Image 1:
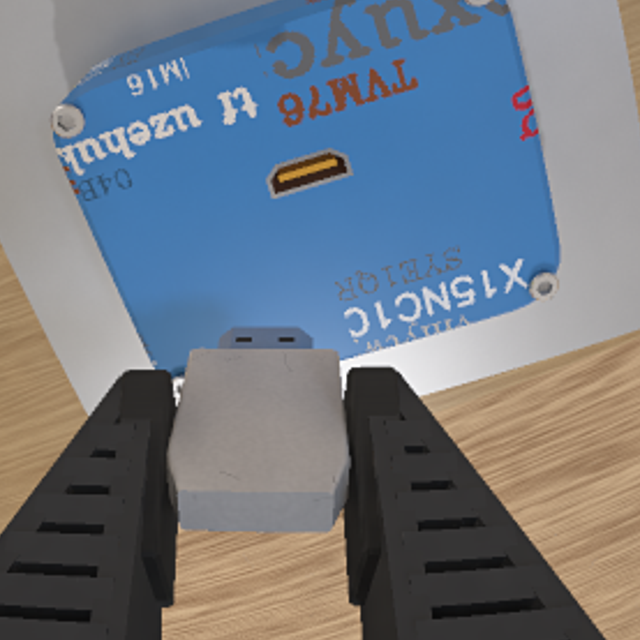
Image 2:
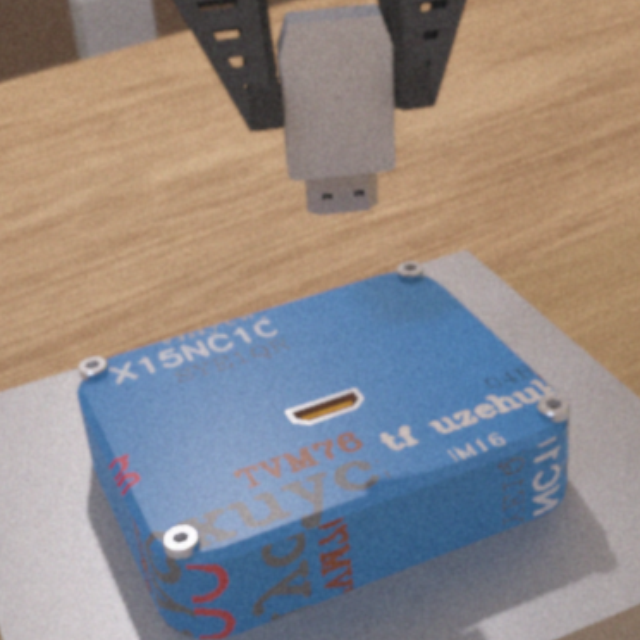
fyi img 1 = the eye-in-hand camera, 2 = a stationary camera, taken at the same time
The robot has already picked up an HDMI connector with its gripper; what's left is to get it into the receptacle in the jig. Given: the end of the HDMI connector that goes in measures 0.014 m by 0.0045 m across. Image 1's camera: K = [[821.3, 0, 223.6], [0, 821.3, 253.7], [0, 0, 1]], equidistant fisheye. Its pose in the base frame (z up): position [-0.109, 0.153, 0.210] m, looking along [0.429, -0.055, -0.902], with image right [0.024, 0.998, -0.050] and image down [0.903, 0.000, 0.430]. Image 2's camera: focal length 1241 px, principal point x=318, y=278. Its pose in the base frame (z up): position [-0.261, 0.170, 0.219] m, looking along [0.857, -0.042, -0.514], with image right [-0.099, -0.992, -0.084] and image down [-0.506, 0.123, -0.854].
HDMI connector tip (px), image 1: x=266, y=339
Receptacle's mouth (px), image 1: x=307, y=171
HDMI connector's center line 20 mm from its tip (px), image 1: x=261, y=411
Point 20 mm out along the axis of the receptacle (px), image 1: x=313, y=212
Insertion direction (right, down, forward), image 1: [0.05, -0.43, 0.90]
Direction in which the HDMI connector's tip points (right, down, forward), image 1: [0.07, -0.37, 0.93]
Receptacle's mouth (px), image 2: x=326, y=407
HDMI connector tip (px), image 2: x=342, y=207
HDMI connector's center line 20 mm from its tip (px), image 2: x=338, y=116
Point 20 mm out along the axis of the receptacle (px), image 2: x=318, y=325
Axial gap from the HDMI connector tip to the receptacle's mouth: 38.4 mm
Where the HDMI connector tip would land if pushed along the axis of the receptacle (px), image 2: x=356, y=367
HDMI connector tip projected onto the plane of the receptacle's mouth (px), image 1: x=266, y=235

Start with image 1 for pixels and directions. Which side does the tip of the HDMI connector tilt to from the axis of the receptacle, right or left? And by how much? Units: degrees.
Right, 1 degree

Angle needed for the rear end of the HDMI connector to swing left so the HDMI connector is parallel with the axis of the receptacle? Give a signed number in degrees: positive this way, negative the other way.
-1

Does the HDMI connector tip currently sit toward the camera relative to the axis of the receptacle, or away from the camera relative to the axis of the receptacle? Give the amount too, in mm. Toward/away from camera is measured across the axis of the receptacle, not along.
Away, 12.4 mm

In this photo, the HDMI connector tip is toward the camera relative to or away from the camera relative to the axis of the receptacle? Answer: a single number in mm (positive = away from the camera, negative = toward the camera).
12.4

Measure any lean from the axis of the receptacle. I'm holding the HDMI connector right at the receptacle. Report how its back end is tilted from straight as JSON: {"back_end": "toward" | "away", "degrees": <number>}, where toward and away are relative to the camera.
{"back_end": "toward", "degrees": 4}

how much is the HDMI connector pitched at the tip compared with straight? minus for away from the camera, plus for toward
-4°

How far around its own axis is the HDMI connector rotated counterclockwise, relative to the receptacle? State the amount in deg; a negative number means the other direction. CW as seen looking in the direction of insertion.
-18

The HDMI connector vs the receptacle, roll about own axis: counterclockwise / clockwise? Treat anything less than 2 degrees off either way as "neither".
Clockwise

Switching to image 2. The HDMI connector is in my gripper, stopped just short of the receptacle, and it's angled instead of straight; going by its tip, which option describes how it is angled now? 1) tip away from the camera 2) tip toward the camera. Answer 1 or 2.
1
